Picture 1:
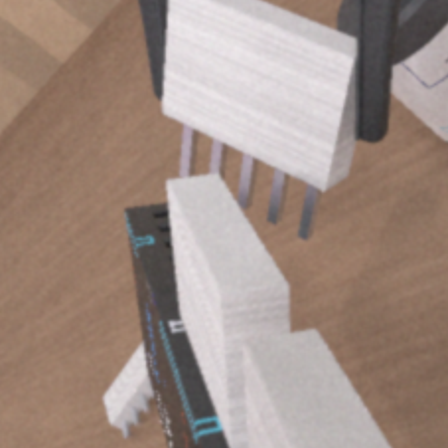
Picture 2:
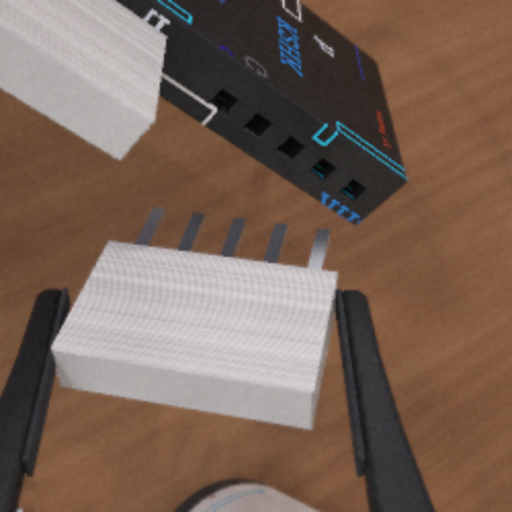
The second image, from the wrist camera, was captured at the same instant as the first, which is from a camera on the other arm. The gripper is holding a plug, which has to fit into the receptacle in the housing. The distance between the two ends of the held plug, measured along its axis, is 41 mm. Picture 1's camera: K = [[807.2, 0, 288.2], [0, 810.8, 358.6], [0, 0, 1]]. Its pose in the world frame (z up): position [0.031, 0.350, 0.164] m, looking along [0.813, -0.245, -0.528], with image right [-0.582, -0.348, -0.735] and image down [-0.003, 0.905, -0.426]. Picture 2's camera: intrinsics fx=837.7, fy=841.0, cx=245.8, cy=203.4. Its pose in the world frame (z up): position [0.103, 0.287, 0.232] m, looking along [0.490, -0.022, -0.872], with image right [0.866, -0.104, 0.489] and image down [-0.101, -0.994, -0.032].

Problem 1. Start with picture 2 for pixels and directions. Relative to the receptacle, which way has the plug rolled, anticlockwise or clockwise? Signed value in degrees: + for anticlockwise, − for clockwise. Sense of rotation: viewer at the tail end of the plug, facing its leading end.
40
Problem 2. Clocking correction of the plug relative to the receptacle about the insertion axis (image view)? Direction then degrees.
CW 40 deg
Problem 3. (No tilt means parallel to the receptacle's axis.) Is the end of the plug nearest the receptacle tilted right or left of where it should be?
right
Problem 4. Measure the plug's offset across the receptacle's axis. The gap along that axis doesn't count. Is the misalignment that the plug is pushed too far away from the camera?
Yes
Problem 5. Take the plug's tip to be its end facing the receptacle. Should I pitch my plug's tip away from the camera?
No.
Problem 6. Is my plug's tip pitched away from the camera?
Yes.
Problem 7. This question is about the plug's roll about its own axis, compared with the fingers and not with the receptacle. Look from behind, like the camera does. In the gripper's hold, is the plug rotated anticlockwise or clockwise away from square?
It's rotated anticlockwise by 2 degrees.
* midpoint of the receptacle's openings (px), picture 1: [174, 242]
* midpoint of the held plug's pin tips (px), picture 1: [244, 205]
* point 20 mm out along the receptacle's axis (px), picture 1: [165, 152]
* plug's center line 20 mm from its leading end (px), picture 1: [256, 120]
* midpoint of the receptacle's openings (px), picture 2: [291, 149]
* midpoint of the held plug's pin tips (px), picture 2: [240, 223]
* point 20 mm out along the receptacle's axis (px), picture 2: [297, 218]
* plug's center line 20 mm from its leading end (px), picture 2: [214, 295]
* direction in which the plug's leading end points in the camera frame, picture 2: [0.22, -0.60, 0.77]
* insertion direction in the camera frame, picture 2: [-0.01, -0.63, 0.78]
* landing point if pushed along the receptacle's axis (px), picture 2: [240, 203]
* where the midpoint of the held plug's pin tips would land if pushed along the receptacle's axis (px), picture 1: [245, 230]
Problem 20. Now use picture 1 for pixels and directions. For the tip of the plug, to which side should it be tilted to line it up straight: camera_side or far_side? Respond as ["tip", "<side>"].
["tip", "camera_side"]
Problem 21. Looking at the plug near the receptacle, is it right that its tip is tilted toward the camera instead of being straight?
No
